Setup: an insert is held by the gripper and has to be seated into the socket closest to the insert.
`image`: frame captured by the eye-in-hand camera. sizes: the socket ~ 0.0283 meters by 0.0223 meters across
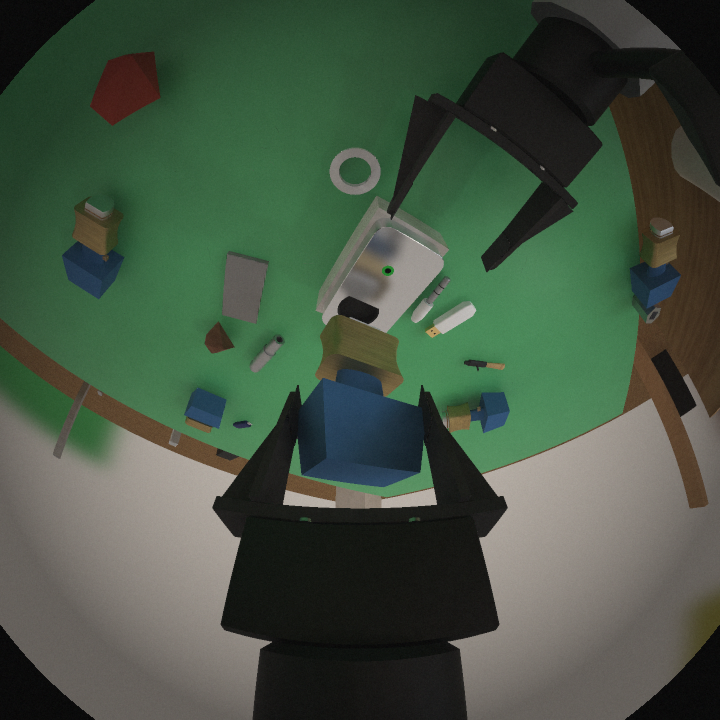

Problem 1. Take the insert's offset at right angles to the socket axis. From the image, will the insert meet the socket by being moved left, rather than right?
Yes

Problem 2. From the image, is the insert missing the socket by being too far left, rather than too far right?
No

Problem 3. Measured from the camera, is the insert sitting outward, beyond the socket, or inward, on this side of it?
Inward
